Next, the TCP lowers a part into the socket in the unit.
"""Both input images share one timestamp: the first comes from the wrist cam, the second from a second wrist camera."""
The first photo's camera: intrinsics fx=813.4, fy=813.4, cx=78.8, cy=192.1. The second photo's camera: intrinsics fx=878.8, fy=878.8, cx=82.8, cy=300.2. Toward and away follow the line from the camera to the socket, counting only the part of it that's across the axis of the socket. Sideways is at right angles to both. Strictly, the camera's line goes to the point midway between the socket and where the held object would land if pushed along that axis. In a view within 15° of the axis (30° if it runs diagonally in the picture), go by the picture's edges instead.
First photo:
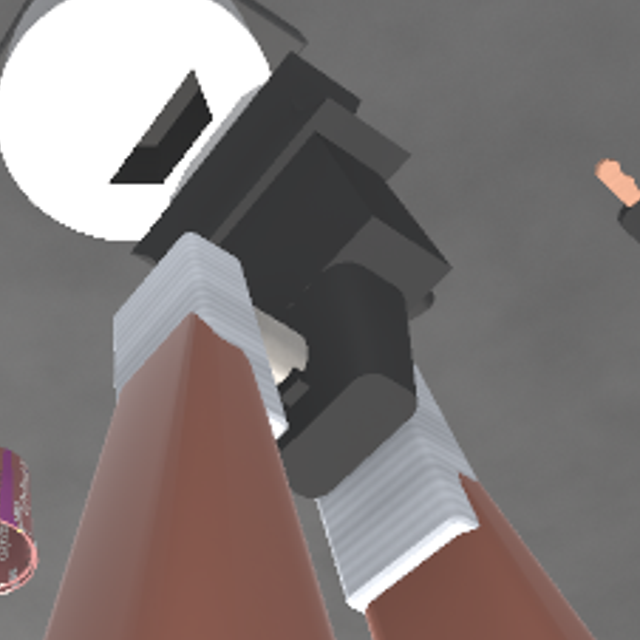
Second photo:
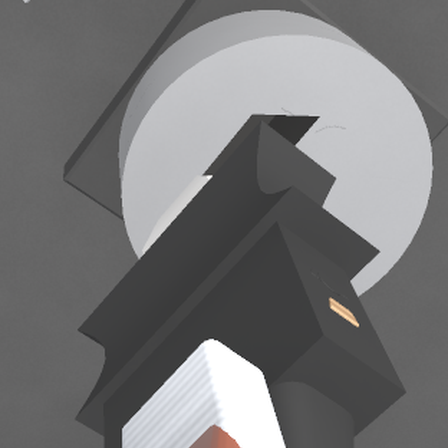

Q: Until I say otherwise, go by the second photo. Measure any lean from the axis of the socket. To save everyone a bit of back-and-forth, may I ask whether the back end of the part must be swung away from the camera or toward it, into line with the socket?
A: Toward
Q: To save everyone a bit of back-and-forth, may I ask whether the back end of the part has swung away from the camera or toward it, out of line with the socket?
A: Away
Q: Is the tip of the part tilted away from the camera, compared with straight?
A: No
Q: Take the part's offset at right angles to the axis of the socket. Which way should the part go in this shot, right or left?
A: It should go right.
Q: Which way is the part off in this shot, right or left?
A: It's off to the left.
